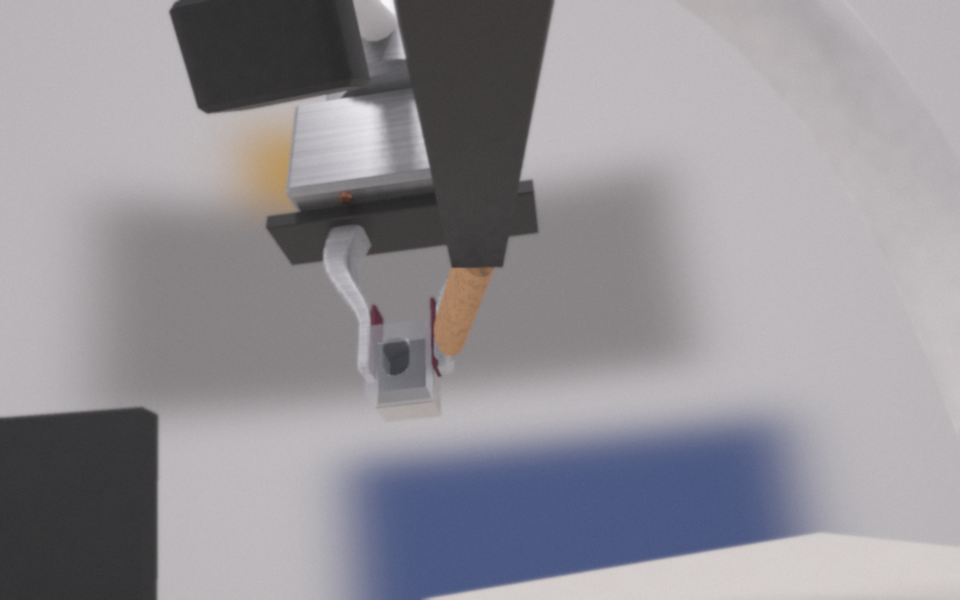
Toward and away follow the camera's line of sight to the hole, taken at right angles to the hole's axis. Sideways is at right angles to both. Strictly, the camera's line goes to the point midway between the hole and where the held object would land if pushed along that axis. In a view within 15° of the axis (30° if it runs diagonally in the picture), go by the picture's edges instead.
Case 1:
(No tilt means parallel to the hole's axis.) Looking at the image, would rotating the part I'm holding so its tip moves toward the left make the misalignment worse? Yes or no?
Yes

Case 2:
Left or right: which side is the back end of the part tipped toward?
Right

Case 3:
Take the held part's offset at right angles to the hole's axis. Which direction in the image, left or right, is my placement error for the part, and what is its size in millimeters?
Right, 13.9 mm

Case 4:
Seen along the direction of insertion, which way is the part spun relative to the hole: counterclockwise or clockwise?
It's spun clockwise.

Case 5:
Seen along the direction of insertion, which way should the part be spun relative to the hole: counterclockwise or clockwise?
It should be spun counterclockwise.
